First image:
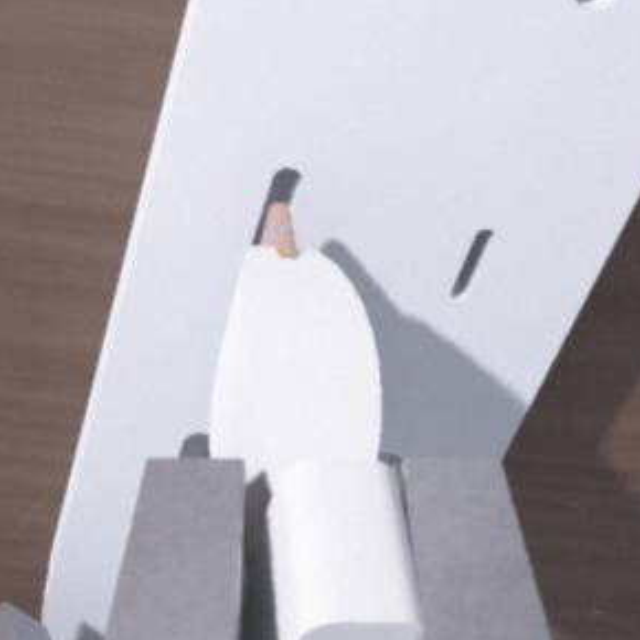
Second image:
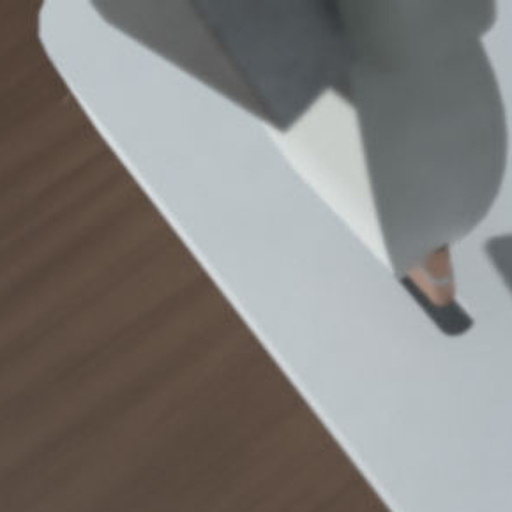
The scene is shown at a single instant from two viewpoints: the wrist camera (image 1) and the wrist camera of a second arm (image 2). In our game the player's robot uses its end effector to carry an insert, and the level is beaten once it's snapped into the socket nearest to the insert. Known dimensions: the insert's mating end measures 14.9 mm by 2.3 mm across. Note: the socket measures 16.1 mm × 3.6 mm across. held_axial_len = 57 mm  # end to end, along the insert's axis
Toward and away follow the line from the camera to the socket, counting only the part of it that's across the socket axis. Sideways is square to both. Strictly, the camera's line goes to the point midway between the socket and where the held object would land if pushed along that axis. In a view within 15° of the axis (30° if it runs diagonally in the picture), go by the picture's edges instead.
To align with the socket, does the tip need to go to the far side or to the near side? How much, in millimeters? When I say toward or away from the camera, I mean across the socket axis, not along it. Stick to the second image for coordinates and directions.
0 mm
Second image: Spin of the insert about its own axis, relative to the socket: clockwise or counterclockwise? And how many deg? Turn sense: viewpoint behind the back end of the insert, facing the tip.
4° counterclockwise
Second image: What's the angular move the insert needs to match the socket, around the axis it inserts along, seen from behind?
4 degrees clockwise
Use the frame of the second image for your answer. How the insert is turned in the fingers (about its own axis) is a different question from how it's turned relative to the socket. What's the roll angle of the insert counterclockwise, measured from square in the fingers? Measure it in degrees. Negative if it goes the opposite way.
-12
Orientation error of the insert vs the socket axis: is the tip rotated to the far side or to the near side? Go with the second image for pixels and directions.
Far side
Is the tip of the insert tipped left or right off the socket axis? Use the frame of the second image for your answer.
Left
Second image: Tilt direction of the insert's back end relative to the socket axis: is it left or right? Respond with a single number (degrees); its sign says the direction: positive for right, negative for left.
7
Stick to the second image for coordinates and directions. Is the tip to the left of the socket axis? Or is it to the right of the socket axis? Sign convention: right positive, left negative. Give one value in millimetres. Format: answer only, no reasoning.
-1
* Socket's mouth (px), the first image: (273, 223)
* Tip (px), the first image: (269, 248)
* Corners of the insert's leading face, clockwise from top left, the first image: (271, 202), (290, 204), (266, 290), (248, 289)
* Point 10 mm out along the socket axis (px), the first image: (275, 273)
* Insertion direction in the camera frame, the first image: [-0.04, -0.58, 0.82]
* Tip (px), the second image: (404, 254)
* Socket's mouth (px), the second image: (421, 279)
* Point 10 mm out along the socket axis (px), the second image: (393, 218)
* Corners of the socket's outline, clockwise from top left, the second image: (363, 239), (393, 220), (480, 321), (450, 341)
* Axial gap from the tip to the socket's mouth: 5 mm
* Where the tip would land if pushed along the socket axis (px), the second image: (417, 284)
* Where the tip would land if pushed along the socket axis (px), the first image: (268, 224)
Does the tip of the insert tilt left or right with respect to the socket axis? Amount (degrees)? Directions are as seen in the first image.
4° left
